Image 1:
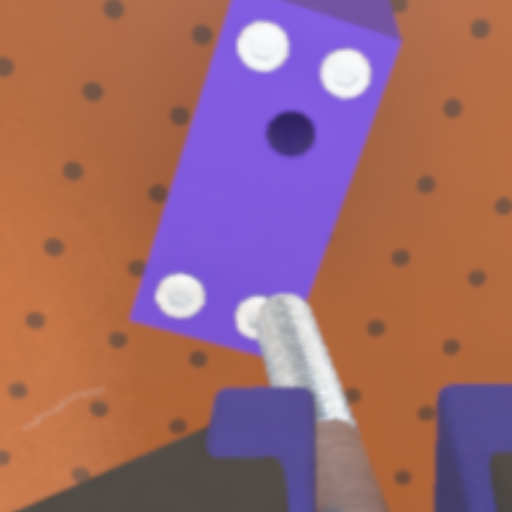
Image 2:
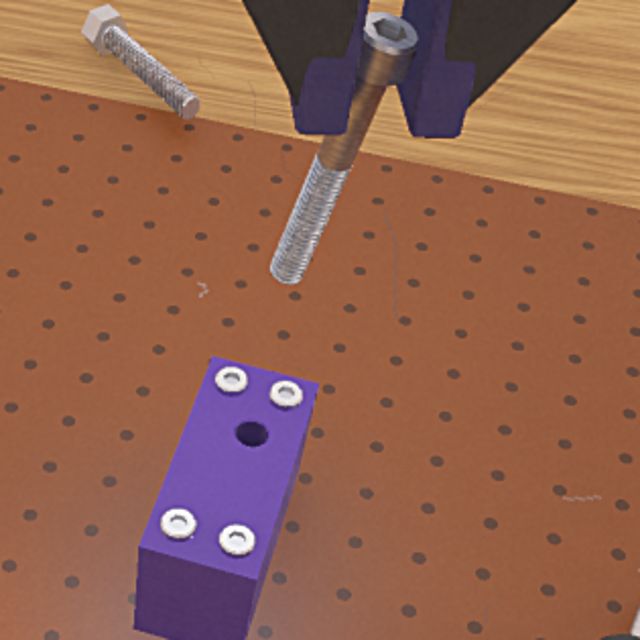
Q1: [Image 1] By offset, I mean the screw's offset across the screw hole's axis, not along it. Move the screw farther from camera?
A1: No
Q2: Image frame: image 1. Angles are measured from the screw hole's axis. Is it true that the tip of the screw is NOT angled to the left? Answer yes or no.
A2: no
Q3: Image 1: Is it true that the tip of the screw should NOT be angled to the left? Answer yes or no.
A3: yes
